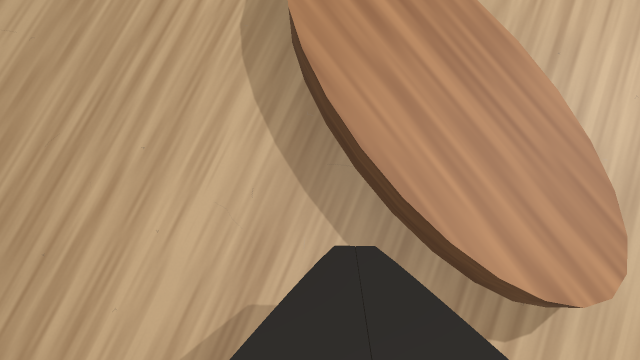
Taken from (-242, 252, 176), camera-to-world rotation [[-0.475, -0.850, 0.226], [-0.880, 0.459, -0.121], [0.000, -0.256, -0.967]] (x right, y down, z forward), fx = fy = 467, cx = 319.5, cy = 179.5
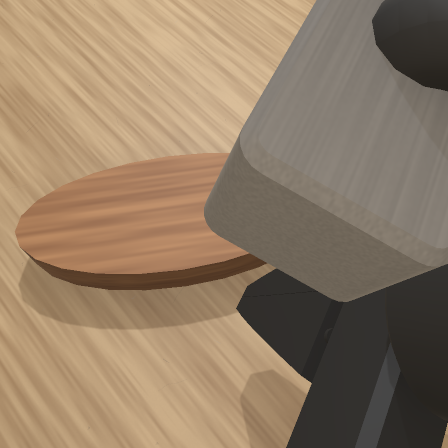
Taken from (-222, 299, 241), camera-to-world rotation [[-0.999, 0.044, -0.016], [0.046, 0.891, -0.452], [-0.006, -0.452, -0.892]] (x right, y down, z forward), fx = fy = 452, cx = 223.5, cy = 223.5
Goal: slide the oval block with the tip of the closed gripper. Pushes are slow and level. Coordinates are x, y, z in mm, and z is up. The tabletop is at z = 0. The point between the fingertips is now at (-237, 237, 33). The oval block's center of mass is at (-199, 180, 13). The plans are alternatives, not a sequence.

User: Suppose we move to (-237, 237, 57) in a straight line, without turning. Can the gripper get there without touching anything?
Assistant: Yes

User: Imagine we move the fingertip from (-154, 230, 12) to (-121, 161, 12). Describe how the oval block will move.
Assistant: It slides, and turns clockwise by about 35° (seen from above).

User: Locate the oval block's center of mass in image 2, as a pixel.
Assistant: (176, 220)

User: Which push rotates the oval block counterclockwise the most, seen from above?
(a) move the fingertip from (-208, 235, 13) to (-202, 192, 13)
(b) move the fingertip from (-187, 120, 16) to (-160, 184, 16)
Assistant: (b)

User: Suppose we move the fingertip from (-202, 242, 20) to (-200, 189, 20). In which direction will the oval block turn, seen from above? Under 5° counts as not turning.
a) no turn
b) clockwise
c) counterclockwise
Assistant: a

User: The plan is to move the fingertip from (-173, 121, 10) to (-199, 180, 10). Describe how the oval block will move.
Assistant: It slides along with almost no turn.
